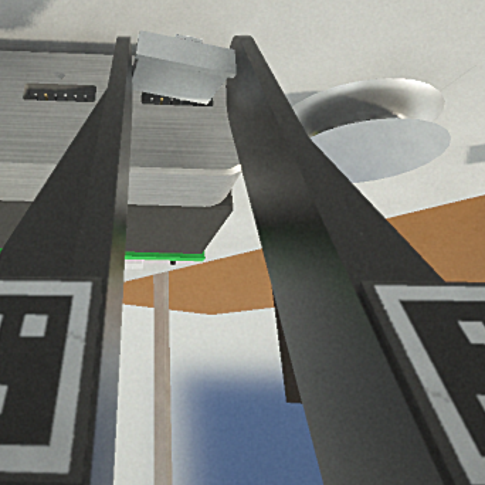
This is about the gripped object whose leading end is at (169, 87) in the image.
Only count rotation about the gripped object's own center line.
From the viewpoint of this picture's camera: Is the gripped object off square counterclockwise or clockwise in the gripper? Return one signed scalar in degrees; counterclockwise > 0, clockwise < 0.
-8

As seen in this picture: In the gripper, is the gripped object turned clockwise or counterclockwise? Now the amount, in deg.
Clockwise, 8°

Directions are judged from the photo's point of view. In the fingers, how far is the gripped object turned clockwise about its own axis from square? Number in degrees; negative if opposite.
+8
